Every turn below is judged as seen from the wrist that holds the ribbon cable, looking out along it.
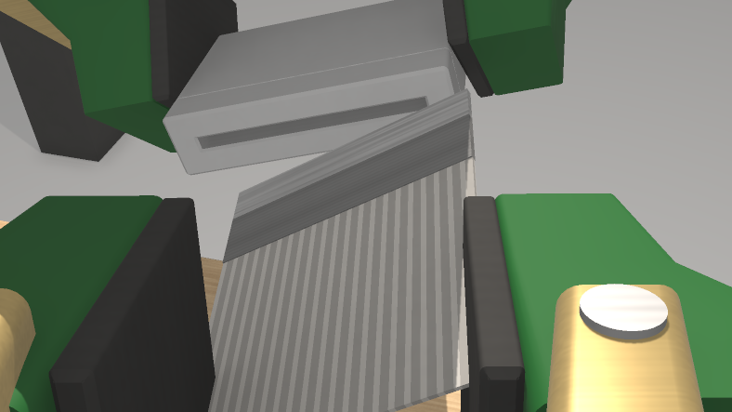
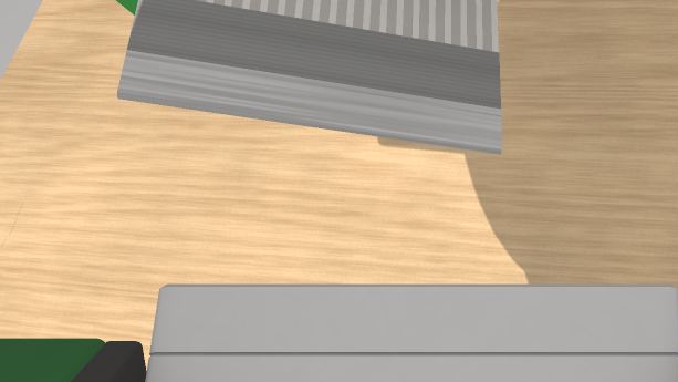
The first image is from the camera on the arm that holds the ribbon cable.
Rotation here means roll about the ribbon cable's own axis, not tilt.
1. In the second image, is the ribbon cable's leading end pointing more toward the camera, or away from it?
Toward
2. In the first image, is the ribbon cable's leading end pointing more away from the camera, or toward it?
Away
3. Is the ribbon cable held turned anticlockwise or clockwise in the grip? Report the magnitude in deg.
Anticlockwise, 29 degrees
